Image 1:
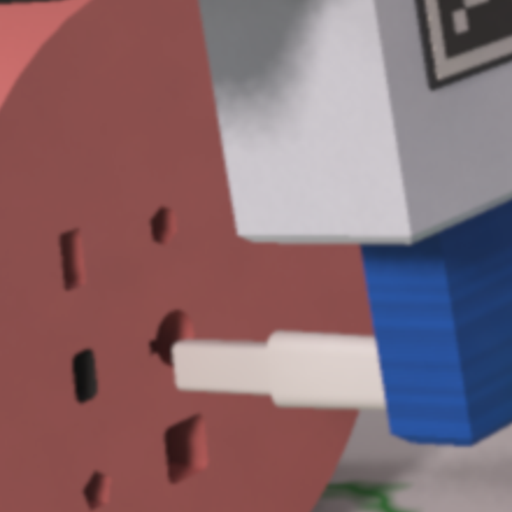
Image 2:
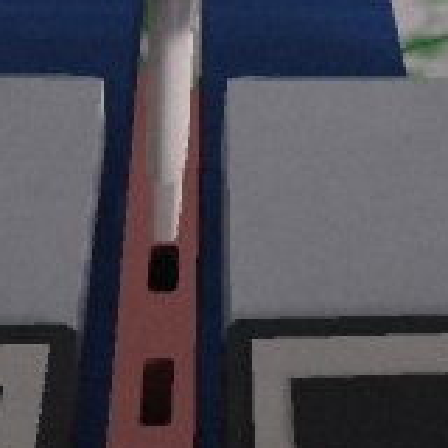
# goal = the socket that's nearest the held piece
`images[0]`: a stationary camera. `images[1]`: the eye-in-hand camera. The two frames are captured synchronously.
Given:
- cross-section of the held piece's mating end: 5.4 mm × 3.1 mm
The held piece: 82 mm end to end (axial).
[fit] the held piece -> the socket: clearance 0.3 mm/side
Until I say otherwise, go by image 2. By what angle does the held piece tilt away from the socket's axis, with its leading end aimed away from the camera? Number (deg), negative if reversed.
5
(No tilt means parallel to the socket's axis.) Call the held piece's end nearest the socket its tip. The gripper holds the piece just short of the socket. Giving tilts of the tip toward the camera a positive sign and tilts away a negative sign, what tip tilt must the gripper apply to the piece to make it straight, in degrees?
+5°
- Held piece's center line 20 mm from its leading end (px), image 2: (169, 110)
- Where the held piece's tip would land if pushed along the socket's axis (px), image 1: (82, 349)
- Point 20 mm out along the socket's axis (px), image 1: (218, 396)
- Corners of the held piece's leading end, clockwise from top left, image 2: (155, 193), (182, 195), (176, 242), (147, 240)
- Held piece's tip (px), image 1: (183, 364)
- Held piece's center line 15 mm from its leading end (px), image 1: (287, 369)
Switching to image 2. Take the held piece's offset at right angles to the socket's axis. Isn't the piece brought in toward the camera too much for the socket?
Yes
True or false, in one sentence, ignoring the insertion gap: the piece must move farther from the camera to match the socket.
True, it must move farther from the camera.
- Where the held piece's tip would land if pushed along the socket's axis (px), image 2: (162, 293)
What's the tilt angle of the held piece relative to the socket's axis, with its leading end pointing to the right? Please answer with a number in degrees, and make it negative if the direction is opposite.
0
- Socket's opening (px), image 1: (84, 375)
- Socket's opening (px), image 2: (163, 268)
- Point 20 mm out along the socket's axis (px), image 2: (168, 166)
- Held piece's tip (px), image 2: (165, 217)
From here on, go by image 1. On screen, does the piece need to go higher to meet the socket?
No
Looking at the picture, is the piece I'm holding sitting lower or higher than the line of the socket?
higher
